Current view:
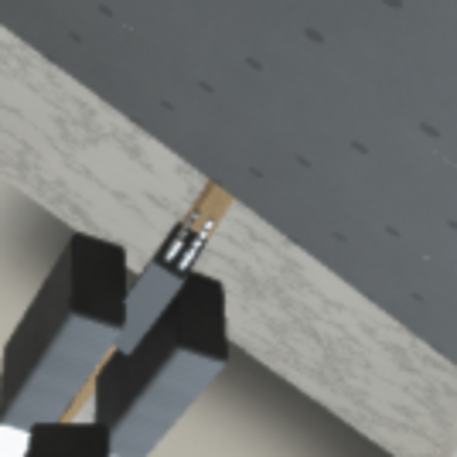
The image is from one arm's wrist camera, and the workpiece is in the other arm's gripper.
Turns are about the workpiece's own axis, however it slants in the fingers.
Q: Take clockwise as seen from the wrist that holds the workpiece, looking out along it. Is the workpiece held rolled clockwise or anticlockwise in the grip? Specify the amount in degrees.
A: anticlockwise, 22°

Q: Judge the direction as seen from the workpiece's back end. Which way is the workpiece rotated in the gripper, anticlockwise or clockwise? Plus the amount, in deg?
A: anticlockwise, 22°
